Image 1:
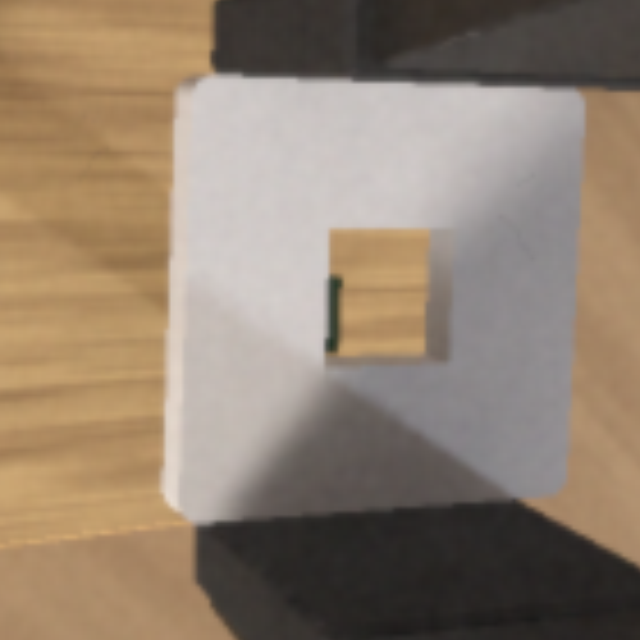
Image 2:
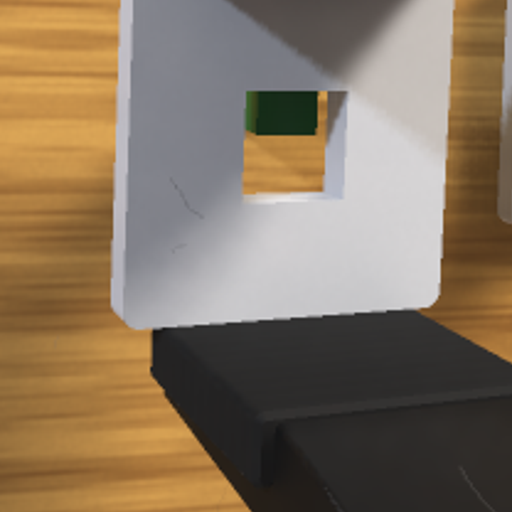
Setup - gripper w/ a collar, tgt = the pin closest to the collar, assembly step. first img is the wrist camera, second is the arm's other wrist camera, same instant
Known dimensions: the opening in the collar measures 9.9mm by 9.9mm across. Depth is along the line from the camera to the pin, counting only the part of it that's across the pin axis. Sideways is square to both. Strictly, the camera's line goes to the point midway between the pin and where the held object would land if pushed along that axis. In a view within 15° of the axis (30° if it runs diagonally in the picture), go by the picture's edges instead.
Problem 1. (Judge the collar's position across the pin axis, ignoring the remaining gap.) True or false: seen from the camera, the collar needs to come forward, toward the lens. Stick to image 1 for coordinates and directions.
True

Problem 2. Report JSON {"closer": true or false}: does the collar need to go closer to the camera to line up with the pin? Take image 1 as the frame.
{"closer": true}

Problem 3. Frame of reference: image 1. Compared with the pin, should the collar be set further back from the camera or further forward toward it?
Further forward

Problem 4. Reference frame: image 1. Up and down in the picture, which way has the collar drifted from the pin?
Up

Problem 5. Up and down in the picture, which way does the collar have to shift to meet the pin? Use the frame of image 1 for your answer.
Down

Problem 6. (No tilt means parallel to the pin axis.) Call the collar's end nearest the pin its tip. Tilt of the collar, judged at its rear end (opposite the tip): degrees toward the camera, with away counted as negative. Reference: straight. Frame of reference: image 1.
7°

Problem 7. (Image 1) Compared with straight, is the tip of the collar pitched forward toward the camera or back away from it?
The tip is pitched back away from the camera.
